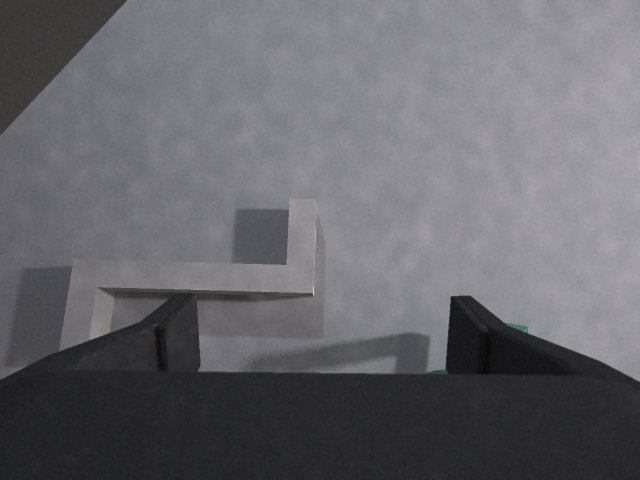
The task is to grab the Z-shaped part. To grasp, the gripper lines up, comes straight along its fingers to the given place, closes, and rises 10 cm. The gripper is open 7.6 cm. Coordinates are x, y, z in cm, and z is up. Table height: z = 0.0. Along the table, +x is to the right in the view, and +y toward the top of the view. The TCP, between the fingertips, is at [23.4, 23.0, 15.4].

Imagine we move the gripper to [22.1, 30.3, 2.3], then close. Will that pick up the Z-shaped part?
Yes.
